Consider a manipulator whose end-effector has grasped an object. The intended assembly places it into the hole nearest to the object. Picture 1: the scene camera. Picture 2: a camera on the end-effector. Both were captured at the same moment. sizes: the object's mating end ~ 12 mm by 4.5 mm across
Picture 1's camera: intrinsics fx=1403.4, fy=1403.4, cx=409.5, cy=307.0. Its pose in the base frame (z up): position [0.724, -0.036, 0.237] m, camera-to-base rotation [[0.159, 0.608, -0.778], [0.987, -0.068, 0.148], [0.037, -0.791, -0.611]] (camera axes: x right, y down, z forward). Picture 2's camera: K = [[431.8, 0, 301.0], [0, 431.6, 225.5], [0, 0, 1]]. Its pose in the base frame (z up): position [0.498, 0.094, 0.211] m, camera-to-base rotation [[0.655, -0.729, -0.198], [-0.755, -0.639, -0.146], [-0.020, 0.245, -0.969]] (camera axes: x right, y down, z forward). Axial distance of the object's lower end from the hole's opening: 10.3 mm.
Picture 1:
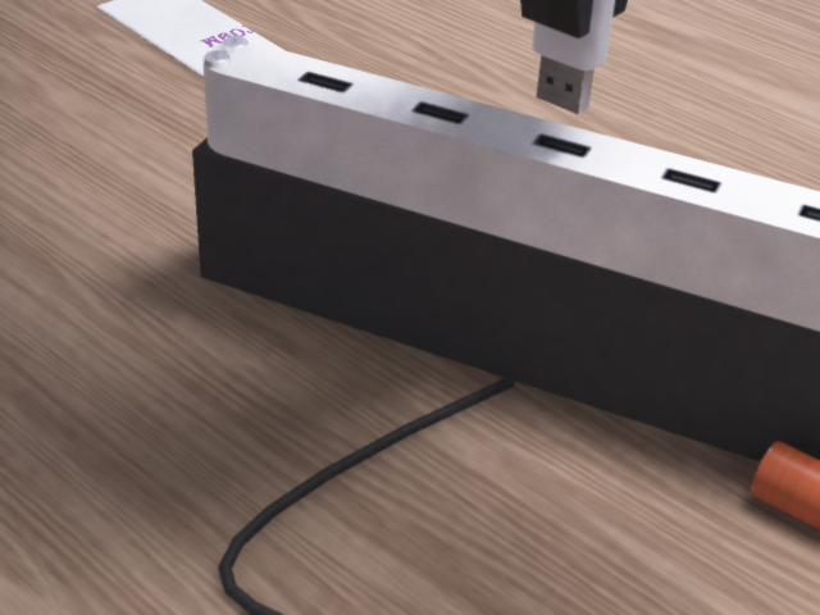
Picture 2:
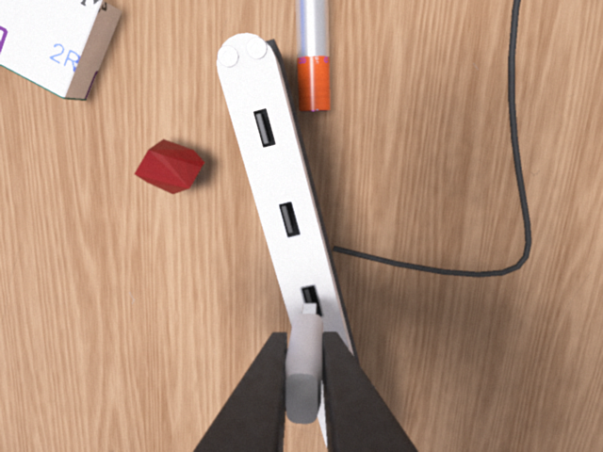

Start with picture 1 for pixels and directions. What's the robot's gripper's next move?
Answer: Swing the object's rear end 3 degrees to the near side, pivoting on its tip. Twist it 14 degrees counterclockwise, as seen from its rear end. Move the object 0.11 cm right and 0.15 cm to the near side. Then guide it straight in.
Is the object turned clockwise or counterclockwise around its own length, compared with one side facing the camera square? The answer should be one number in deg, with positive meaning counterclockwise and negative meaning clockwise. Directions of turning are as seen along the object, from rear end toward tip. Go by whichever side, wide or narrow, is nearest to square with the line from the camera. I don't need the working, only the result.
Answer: -31
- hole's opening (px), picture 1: [561, 145]
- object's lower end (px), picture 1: [562, 103]
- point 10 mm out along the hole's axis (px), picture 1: [566, 108]
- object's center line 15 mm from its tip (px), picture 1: [570, 43]
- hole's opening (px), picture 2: [312, 302]
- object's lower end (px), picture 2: [309, 319]
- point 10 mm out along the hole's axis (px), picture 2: [312, 314]
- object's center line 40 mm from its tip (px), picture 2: [302, 395]
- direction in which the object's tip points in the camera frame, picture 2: [0.07, -0.26, 0.96]
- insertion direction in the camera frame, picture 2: [0.02, -0.24, 0.97]
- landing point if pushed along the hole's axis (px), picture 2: [309, 306]
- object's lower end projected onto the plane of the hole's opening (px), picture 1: [557, 141]
